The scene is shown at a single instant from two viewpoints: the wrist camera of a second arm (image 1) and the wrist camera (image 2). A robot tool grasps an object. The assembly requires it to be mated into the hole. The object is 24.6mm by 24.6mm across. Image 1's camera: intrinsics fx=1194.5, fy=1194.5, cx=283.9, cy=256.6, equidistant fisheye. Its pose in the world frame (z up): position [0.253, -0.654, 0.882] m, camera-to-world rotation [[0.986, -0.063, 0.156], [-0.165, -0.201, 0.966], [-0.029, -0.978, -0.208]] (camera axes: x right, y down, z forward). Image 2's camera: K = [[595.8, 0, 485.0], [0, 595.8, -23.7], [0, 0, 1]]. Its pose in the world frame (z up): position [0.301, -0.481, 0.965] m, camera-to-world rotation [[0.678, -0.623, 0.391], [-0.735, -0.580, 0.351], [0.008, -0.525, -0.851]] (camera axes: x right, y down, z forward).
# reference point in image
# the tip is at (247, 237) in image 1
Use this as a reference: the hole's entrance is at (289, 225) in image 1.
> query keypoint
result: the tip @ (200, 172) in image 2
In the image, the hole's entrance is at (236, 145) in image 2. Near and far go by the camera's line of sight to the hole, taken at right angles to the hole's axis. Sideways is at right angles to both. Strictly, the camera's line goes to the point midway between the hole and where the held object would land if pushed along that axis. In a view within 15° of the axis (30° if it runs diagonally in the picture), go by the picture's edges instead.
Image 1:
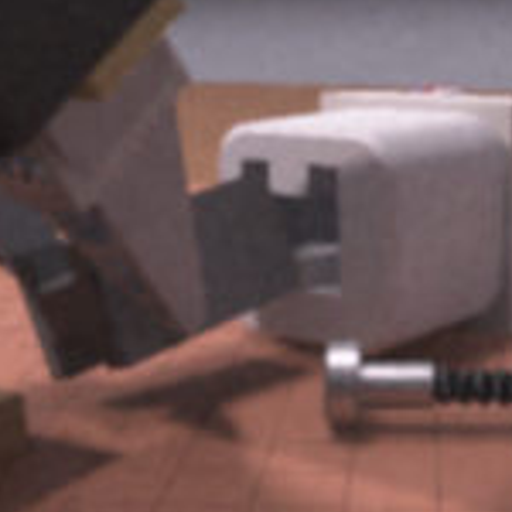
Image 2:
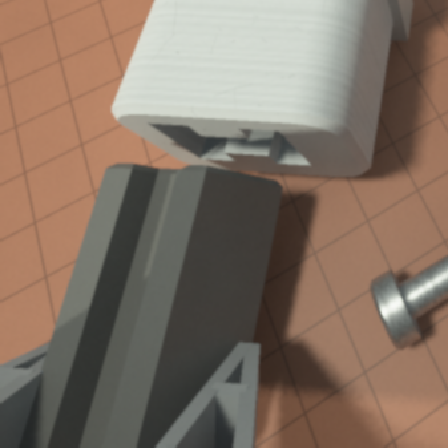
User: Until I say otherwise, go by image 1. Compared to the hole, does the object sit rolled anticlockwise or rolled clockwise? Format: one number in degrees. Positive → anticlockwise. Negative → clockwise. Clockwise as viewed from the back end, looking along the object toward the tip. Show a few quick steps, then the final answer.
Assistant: Across its tip, its midline runs from (229, 186) to (264, 288)
Matched to the hole, that would run from (240, 184) to (253, 288)
So it's rolled about 17° anticlockwise
Answer: 17
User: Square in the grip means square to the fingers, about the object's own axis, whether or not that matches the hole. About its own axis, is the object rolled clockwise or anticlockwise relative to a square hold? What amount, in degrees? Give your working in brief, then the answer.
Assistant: Across its tip, its midline runs from (229, 186) to (264, 288)
Square in the fingers, that would run from (240, 184) to (253, 288)
So it's rolled about 17° anticlockwise
Answer: anticlockwise, 17°
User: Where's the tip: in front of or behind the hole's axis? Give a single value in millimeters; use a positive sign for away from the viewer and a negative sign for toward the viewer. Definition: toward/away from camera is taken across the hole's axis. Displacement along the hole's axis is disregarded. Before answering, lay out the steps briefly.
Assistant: Image 1: tip at (247, 237), hole at (289, 225)
Image 2: tip at (200, 172), hole at (236, 145)
Let g be the gap along the axis, d the offset away from image 1's camera, and s the offset downward in image 1
s ≈ 0.4 mm
In image 1 it looks 9.0 mm out along the axis: 0.67 g + 0.74 d = 9.0
In image 2 it looks 6.3 mm out along the axis: 0.97 g + 0.14 d + 0.18 s = 6.3
Solving: g = 5.4 mm, d = 7.3 mm
Answer: 7.3
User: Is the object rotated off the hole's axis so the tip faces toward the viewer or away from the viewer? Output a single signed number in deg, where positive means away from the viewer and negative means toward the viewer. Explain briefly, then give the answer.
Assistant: Tip at (247, 237)
30 mm back along its center line: (139, 281)
If it were straight, that would be at (138, 263)
The difference has a component of 3.9 px away from the viewer
At about 3.44 px/mm, that's 3.9 / 3.44 = 1.1 mm
Its back end leans asin(1.1 / 30) = 2° that way, so its tip points toward the viewer
Answer: -2
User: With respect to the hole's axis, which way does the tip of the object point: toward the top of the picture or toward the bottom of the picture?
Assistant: up
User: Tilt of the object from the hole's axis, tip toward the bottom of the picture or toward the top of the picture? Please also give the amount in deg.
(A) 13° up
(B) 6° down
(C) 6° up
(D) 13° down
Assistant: C
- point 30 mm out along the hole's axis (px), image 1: (183, 250)
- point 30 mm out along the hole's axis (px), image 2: (191, 306)
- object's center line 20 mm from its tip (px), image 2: (174, 277)
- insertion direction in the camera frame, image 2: [0.06, -0.85, 0.52]
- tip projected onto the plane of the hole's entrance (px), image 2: (208, 147)
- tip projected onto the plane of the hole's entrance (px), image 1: (264, 233)
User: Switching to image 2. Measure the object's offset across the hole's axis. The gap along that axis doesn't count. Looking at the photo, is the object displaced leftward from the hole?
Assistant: Yes
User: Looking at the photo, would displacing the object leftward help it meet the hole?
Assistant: No
